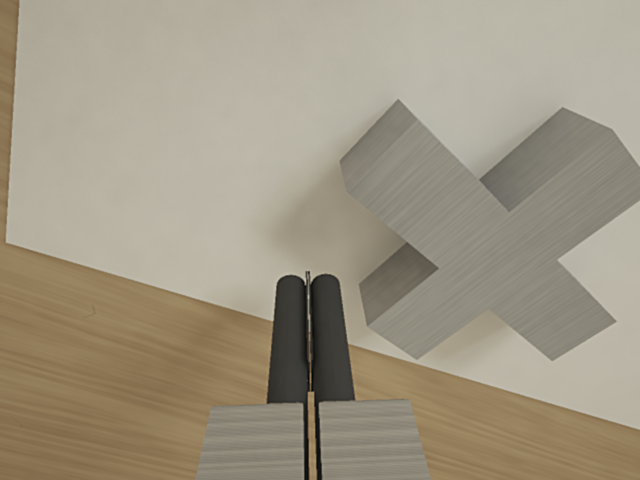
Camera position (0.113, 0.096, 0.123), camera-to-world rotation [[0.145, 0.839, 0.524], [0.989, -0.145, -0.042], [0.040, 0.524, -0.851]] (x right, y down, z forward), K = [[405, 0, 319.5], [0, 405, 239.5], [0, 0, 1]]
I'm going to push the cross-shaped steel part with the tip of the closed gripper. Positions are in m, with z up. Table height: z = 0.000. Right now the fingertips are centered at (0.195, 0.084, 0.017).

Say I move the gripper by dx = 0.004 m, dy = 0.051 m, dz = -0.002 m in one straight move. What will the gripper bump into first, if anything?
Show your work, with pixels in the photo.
Path of the gripper's tip: (308, 285) to (459, 269)
Height above the table: 0.017 m to 0.014 m
After 0.019 m, a finger hits the cross-shaped steel part at (397, 302).
Answer: The cross-shaped steel part
